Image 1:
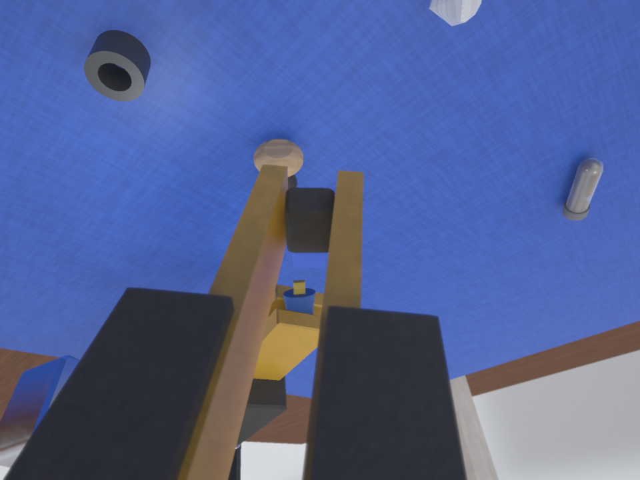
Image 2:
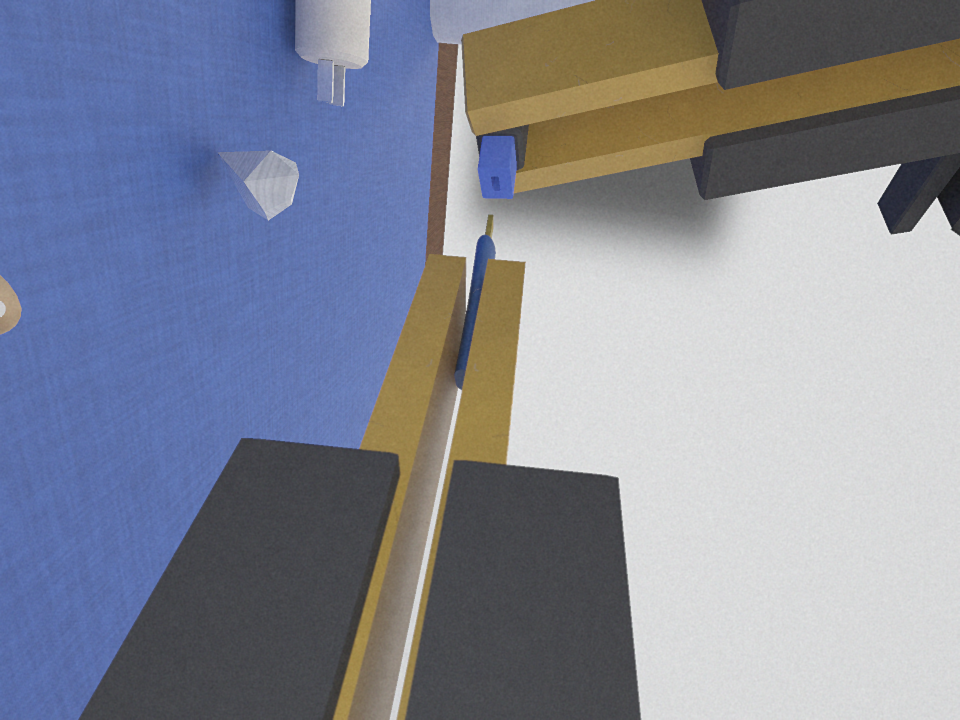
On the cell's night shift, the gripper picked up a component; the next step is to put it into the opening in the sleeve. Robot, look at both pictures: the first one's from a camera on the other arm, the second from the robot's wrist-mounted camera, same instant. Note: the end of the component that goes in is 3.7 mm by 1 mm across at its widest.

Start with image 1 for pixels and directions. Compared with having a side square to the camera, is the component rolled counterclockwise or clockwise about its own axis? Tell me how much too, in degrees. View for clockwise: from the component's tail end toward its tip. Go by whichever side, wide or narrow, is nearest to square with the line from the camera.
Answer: clockwise, 3°
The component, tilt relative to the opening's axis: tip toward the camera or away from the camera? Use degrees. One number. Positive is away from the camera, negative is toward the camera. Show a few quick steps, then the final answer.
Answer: Tip at x=299, y=281
10 mm back along its center line: x=299, y=297
If it were straight, that would be at x=299, y=298
The difference has a component of 0.5 px away from the camera
At about 2.66 px/mm, that's 0.5 / 2.66 = 0.2 mm
Its tail end leans asin(0.2 / 10) = 1° that way, so its tip points toward the camera
So: -1
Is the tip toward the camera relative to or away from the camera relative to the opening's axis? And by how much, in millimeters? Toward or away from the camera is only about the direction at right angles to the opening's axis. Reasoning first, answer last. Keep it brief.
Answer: Image 1: tip at x=299, y=281, opening at x=309, y=258
Image 2: tip at x=490, y=220, opening at x=495, y=183
Let g be the gap along the axis, d the offset away from image 1's camera, and s the offset to the right in image 1
s ≈ -3.0 mm
In image 1 it looks 7.1 mm out along the axis: 0.6 g - 0.8 d - 0.02 s = 7.1
In image 2 it looks 6.5 mm out along the axis: 0.77 g + 0.11 d + 0.63 s = 6.5
Solving: g = 11.0 mm, d = -0.6 mm
So: toward, 0.6 mm
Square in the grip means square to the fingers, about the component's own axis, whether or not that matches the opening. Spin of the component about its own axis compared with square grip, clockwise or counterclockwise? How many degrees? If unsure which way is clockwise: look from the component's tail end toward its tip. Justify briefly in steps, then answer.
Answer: Across its tip, its midline runs from x=293, y=281 to x=305, y=280
Square in the fingers, that would run from x=293, y=281 to x=305, y=280
So it's rolled about 0°
So: 0°
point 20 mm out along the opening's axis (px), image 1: x=308, y=294
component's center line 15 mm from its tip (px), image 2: x=479, y=291
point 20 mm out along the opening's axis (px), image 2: x=483, y=270
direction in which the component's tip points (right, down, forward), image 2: [0.14, -0.91, 0.38]
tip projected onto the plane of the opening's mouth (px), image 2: x=497, y=173
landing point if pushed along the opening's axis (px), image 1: x=298, y=260
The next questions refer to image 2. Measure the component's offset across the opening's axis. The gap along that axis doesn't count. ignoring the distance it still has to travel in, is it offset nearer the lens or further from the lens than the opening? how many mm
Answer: nearer the lens, 3.0 mm
